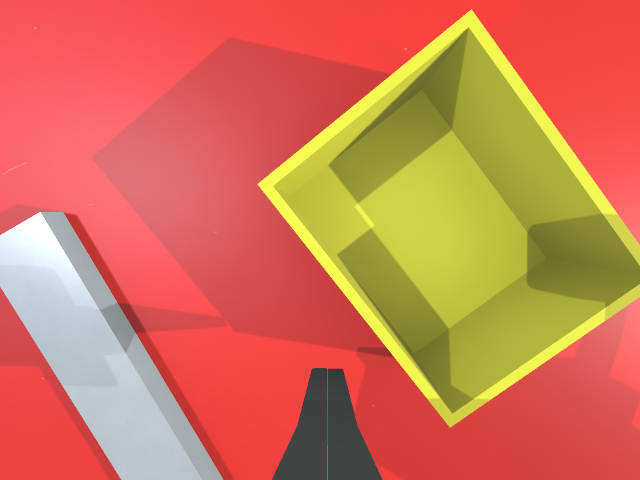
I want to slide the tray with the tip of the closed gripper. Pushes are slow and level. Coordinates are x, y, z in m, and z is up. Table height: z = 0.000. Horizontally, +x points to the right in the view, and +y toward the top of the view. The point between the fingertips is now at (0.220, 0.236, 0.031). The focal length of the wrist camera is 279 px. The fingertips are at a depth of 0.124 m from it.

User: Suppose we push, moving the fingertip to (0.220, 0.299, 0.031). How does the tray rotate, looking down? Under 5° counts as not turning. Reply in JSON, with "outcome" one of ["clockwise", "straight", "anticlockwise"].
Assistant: {"outcome": "clockwise"}

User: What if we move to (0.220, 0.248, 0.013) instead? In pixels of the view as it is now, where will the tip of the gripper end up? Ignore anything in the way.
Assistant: (327, 329)

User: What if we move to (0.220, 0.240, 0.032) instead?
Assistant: (327, 363)

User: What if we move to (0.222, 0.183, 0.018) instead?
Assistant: (330, 455)

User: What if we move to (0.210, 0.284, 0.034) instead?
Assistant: (304, 265)

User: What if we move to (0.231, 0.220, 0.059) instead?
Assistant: (357, 460)
